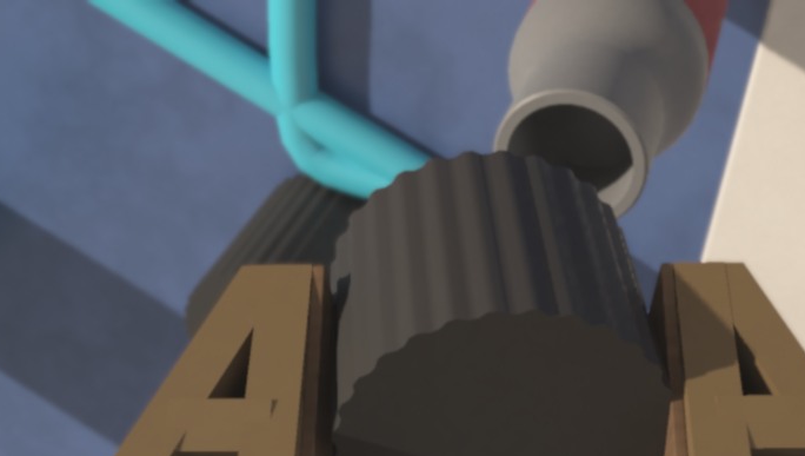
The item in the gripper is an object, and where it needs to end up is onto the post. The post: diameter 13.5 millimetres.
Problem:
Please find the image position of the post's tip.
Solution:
[569, 163]
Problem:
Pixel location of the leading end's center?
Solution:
[480, 275]
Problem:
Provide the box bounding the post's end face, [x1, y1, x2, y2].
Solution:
[492, 90, 647, 231]
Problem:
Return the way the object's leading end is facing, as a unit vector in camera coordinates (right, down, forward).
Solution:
[-0.10, -0.63, 0.77]
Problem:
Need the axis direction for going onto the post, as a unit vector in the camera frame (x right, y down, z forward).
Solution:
[0.24, -0.53, 0.81]
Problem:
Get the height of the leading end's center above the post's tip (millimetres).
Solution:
25
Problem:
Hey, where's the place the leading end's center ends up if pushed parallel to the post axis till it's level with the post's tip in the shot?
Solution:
[555, 115]
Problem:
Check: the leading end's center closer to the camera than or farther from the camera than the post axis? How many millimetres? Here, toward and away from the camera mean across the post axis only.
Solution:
4 mm closer
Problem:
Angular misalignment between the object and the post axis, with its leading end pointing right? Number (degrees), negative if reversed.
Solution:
-21
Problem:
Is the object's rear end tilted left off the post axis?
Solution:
No
